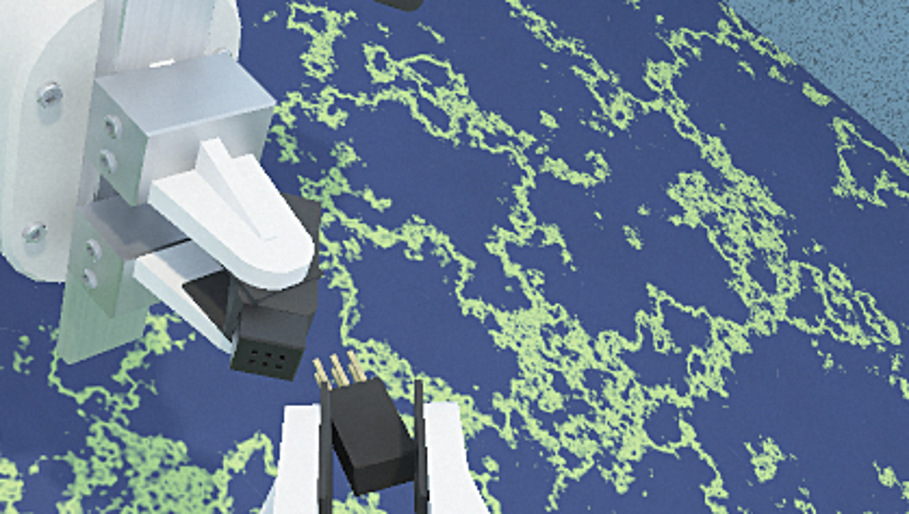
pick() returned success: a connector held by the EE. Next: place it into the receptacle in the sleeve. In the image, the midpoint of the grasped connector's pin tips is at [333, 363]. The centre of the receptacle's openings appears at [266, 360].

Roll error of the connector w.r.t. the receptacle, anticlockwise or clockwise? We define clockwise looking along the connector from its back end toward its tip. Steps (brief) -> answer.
Across its tip, its midline runs from [313, 368] to [352, 358]
Matched to the receptacle, that would run from [314, 363] to [352, 363]
So it's rolled about 18° anticlockwise
So: anticlockwise

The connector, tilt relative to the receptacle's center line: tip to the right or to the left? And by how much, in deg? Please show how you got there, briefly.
Tip at [333, 363]
20 mm back along its center line: [380, 462]
If it were straight, that would be at [330, 475]
The difference has a component of 49.0 px to the right
At about 7.65 px/mm, that's 49.0 / 7.65 = 6.4 mm
Its back end leans asin(6.4 / 20) = 19° that way, so its tip points to the left
So: left, 19°

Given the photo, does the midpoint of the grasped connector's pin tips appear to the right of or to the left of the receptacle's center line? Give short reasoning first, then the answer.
Tip at [333, 363], receptacle at [266, 360]
Gap along the axis ≈ 30.6 mm
Pushed straight in, it lands at [336, 224]
Its miss has a component of 62.1 px to the right
Scale that way ≈ 5.89 px/mm
Offset = 62.1 / 5.89 = 10.5 mm
So: right

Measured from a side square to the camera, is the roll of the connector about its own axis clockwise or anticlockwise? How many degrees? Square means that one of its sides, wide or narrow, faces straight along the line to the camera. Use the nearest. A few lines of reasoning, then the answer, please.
Across its tip, its midline runs from [313, 368] to [352, 358]
Square to the camera, that would run from [314, 372] to [351, 354]
So it's rolled about 16° clockwise
So: clockwise, 16°

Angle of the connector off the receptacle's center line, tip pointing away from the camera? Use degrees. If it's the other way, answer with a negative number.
5

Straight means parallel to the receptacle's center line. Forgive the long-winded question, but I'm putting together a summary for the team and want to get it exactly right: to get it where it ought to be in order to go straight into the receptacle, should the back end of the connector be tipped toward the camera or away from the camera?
Away

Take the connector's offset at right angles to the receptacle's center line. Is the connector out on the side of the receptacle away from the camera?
No

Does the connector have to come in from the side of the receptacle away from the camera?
No
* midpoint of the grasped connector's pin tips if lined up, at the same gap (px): [256, 496]
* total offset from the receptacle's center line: 34.3 mm
